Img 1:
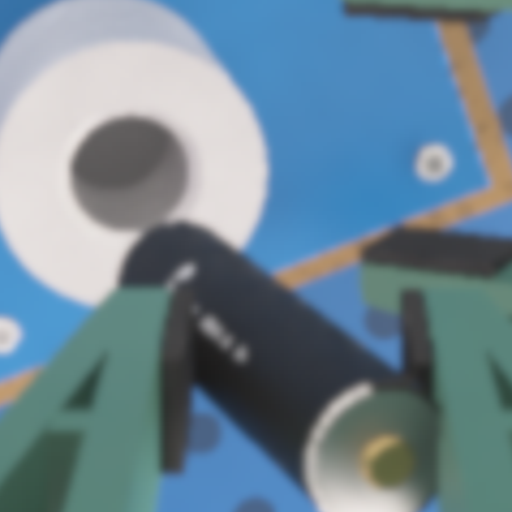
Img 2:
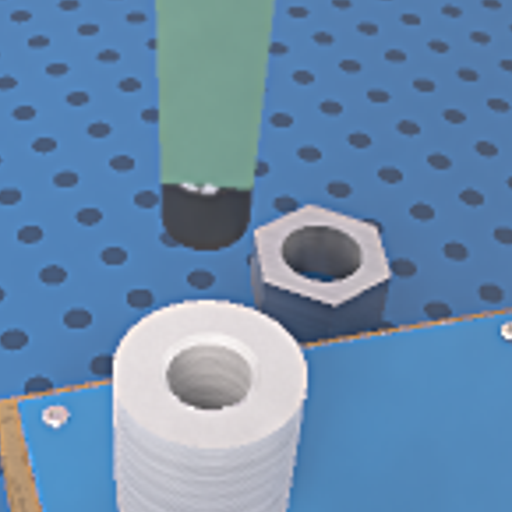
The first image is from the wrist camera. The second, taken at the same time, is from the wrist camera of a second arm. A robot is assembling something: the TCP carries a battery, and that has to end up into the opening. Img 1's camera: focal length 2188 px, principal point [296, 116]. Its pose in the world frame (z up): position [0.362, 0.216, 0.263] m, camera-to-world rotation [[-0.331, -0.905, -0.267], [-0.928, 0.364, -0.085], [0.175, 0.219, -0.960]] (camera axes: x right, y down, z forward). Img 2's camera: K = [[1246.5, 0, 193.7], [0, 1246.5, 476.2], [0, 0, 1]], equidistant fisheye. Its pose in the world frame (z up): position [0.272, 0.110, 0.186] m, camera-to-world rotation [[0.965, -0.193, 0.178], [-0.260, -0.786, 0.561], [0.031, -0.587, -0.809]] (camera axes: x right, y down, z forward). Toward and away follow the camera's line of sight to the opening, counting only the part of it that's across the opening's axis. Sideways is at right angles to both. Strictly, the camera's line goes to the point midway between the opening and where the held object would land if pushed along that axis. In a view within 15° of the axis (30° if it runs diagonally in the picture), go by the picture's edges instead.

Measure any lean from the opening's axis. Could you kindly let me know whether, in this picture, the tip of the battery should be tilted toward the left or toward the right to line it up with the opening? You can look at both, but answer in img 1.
The tip should be tilted toward the right.

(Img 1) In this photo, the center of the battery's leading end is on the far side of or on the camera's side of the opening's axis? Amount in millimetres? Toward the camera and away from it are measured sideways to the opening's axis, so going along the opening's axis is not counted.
far side, 1.8 mm

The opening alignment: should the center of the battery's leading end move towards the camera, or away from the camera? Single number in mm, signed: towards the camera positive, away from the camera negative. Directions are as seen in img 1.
1.8
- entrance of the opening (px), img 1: [130, 177]
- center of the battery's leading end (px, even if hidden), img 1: [174, 279]
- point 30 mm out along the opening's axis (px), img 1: [167, 265]
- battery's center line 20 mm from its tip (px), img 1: [257, 350]
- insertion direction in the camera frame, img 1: [-0.17, -0.22, 0.96]
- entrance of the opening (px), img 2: [210, 370]
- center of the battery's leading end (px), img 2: [205, 216]
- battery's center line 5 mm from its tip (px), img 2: [207, 190]
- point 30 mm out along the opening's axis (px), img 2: [220, 204]
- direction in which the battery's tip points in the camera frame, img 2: [-0.02, 0.42, 0.91]
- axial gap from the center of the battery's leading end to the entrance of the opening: 28.5 mm
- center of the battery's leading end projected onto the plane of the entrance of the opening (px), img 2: [197, 374]
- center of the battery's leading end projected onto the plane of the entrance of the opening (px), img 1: [139, 193]

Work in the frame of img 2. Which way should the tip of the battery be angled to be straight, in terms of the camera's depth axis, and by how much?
Toward the camera, 11°

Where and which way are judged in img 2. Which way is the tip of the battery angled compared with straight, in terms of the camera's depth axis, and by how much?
Away from the camera, 11°
